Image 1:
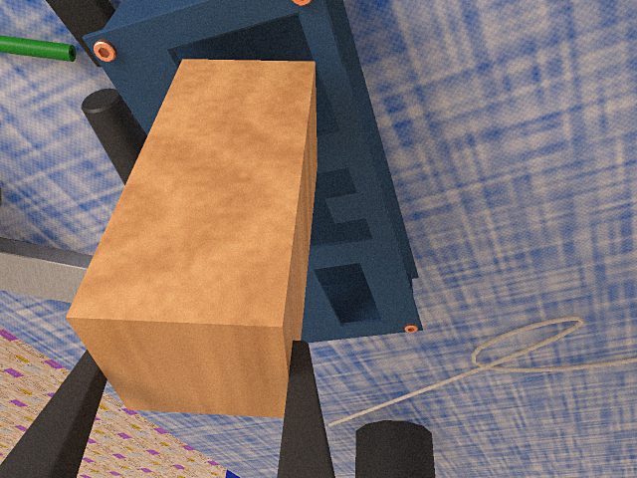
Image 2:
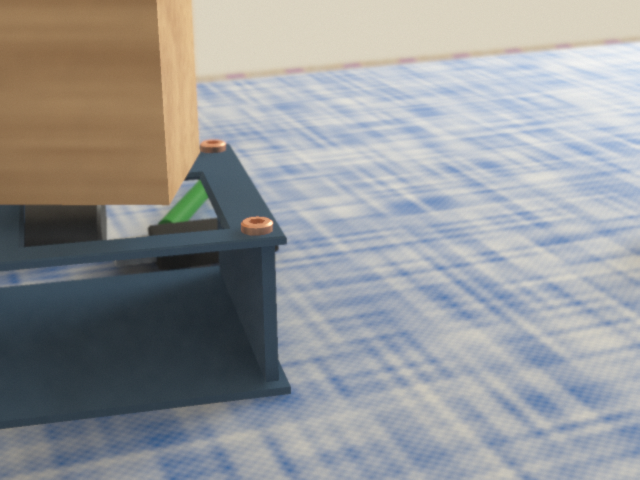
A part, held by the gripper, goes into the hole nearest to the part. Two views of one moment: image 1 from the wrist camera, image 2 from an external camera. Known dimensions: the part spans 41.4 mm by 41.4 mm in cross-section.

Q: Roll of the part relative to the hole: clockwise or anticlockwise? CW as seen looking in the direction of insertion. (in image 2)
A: Clockwise
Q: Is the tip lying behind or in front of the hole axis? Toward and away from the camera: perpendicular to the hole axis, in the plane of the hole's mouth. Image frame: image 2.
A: Behind
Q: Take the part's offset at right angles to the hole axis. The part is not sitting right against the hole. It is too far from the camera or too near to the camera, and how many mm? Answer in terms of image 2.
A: Too far from the camera, by 1.7 mm.
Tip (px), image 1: (255, 116)
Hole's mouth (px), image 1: (258, 92)
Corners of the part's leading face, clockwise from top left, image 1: (182, 59), (315, 61), (317, 165), (205, 162)
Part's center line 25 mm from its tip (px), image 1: (243, 164)
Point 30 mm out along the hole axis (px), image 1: (244, 148)
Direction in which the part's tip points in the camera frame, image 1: [0.06, -0.74, 0.67]
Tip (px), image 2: (96, 176)
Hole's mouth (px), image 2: (119, 205)
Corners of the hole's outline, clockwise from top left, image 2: (24, 186), (199, 172), (225, 227), (23, 245)
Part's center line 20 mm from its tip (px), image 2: (89, 91)
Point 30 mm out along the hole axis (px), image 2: (109, 78)
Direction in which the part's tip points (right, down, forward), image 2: [0.01, 0.94, 0.34]
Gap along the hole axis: 7.0 mm
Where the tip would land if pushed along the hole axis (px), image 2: (99, 205)
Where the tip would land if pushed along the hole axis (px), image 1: (258, 104)
